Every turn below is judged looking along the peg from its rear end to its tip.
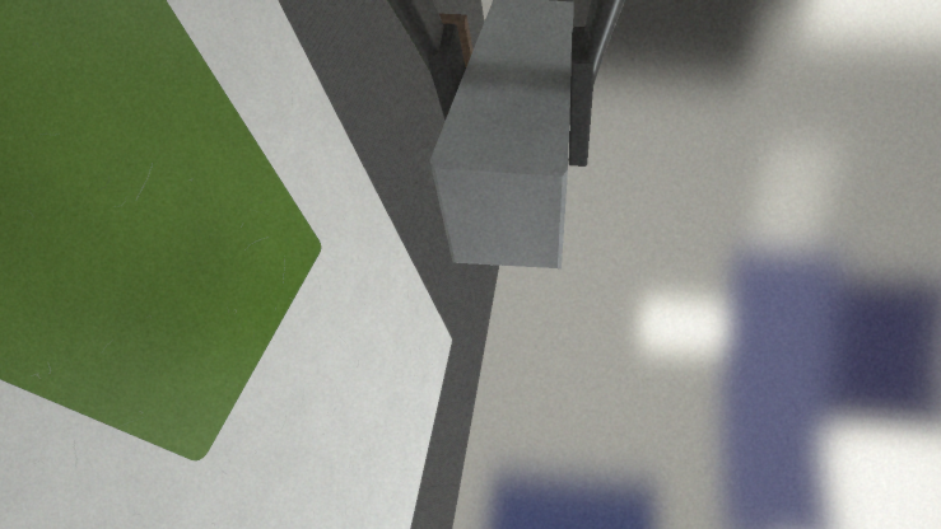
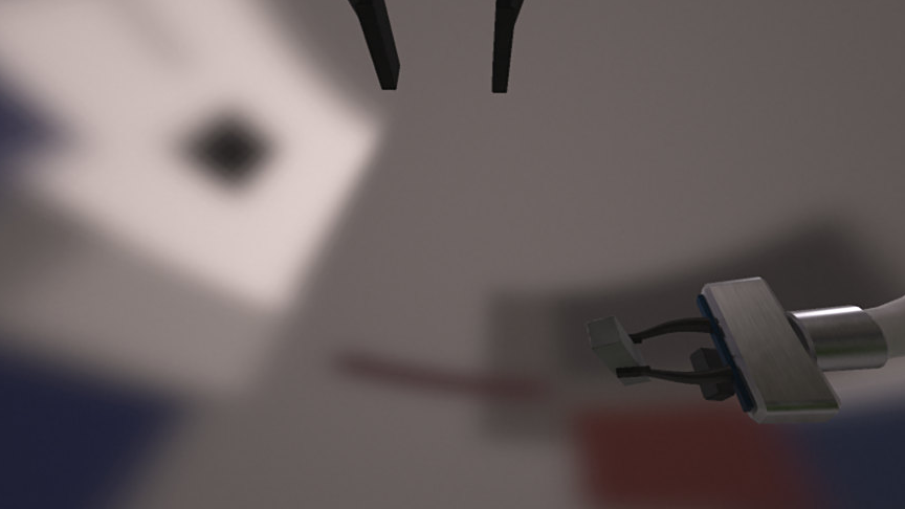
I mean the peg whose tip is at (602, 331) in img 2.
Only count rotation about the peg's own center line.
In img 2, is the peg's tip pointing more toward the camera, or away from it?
toward
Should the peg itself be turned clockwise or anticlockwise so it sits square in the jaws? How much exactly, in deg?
2° anticlockwise
